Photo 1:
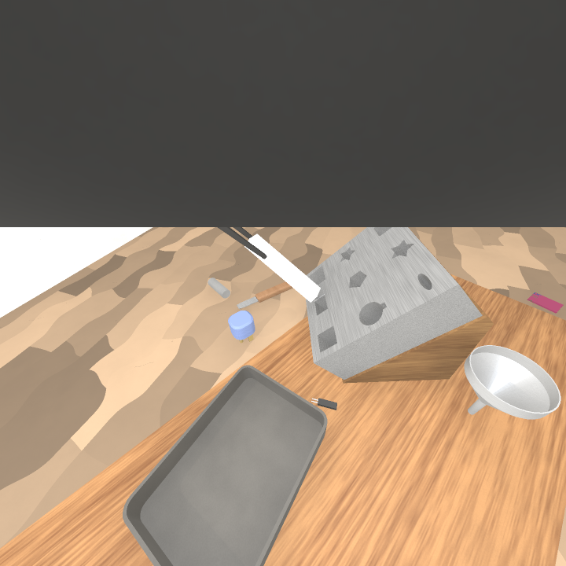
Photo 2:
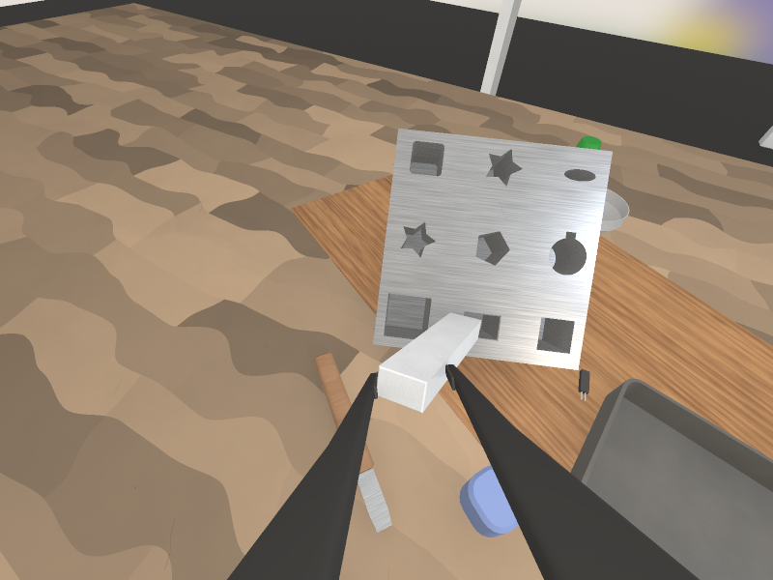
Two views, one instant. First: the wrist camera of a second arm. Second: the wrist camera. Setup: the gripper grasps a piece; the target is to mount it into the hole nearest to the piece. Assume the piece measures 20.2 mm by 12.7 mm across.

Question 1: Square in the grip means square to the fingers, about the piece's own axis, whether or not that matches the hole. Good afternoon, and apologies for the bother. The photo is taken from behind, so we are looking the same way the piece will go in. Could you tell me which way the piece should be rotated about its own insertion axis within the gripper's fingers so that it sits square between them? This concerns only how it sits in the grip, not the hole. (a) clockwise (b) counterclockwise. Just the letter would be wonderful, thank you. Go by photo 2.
b

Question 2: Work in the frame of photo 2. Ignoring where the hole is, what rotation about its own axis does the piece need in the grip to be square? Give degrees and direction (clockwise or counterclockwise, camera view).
16.1° counterclockwise

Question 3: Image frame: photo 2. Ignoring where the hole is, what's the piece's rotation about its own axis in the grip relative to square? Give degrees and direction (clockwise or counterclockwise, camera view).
16.1° clockwise

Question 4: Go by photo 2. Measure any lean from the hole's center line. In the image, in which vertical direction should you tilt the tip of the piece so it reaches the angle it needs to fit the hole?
Down

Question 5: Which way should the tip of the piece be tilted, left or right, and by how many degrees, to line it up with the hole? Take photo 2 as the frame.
Left, 23.9 degrees

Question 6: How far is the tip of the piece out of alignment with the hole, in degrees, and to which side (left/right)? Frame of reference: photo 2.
23.9 degrees, right

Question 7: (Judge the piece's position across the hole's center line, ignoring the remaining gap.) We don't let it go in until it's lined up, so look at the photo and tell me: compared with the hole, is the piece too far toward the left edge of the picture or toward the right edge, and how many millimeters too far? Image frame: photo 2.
Toward the left edge, 12.0 mm

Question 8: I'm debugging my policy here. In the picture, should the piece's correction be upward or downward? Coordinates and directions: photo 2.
Downward

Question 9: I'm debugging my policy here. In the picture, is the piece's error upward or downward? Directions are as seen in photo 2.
Upward

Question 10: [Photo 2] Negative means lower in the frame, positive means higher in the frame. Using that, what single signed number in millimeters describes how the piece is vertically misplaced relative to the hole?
+1.4 mm

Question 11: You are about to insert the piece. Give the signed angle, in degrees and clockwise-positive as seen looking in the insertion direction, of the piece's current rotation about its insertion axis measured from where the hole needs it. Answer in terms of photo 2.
+2.8°

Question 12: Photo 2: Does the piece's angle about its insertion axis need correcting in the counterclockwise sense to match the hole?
Yes.
